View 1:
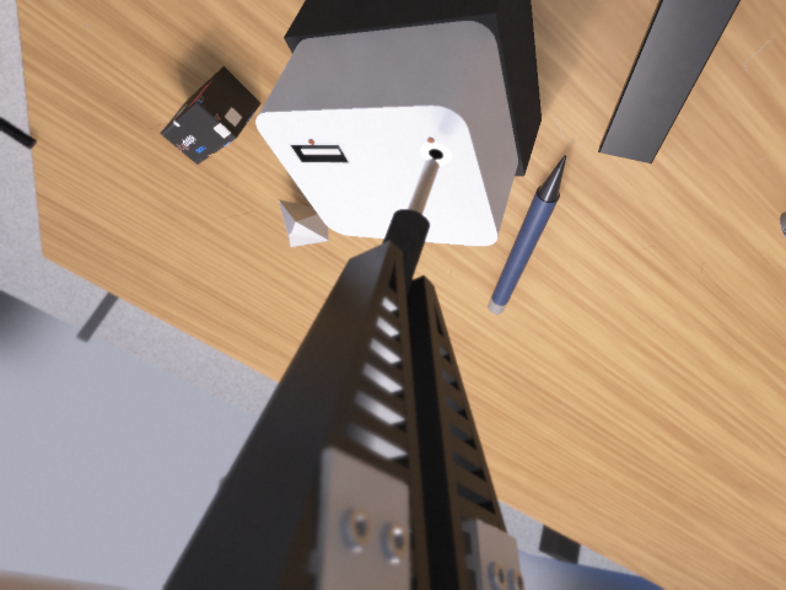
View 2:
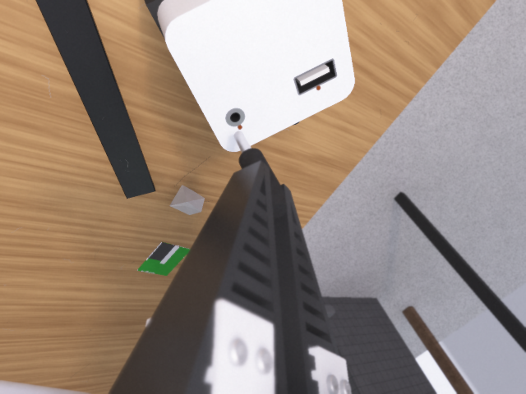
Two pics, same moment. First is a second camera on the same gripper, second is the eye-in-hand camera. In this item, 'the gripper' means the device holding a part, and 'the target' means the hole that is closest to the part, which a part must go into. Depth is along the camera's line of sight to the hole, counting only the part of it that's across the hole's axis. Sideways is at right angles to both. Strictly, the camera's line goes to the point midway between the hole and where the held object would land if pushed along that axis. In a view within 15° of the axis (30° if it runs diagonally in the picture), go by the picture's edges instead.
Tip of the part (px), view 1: [432, 162]
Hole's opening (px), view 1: [436, 154]
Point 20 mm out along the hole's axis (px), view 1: [413, 215]
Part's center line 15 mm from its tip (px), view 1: [415, 210]
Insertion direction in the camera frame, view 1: [0.31, -0.86, 0.40]
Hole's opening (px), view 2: [235, 117]
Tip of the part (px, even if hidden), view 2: [238, 134]
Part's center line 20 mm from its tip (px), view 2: [252, 161]
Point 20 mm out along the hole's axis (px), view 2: [249, 142]
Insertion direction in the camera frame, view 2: [-0.31, -0.62, 0.72]
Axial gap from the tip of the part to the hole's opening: 0.64 cm
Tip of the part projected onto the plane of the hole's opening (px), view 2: [234, 127]
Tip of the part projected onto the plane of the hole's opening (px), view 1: [439, 143]
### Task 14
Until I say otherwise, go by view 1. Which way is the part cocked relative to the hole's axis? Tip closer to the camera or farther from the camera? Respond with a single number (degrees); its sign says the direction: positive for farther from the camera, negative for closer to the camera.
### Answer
0
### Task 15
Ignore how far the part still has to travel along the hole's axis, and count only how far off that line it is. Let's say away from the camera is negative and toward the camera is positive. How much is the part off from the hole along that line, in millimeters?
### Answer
+4.3 mm
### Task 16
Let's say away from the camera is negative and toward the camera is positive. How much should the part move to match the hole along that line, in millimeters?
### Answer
-4.3 mm
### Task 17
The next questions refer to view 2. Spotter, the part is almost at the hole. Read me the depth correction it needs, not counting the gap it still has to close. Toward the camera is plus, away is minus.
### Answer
+3.7 mm
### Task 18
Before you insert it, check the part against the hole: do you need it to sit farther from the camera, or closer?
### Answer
Closer
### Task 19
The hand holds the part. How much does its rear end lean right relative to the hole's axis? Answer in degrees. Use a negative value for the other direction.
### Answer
0
